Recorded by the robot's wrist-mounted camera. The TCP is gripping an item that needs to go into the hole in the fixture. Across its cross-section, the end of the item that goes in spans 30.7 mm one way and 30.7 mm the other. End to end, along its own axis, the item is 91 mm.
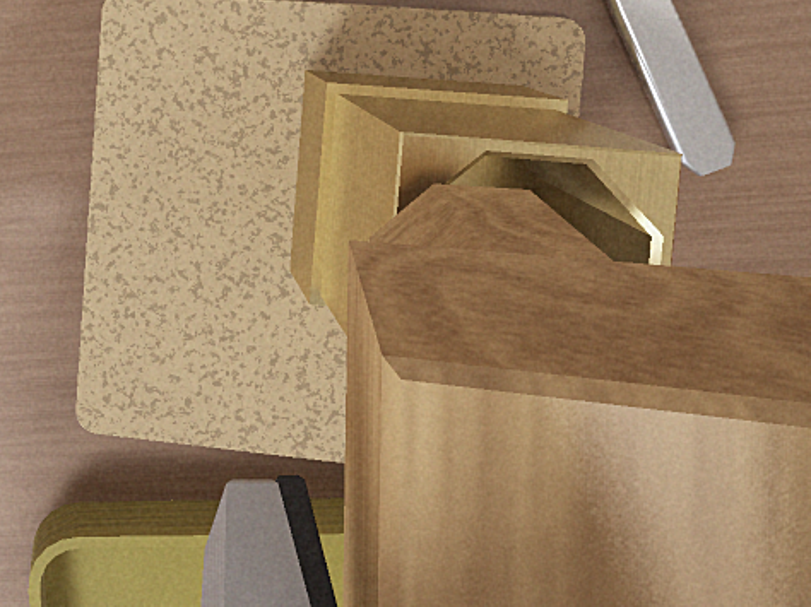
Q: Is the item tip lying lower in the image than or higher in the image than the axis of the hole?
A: Lower
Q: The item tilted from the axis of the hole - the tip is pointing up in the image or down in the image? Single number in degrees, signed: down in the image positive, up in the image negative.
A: 1
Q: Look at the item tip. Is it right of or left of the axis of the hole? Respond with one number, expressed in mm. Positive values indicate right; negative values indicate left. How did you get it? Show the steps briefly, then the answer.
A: Tip at (479, 289), hole at (528, 274)
Gap along the axis ≈ 5.0 mm
Pushed straight in, it lands at (466, 278)
Its miss has a component of 61.9 px left
Scale that way ≈ 6.94 px/mm
Offset = 61.9 / 6.94 = 8.9 mm
Answer: -8.9
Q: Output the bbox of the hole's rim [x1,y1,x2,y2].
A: [406, 158, 654, 389]
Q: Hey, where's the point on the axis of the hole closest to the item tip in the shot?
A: (543, 285)
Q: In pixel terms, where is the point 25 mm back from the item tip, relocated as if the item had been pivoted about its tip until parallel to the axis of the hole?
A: (560, 362)
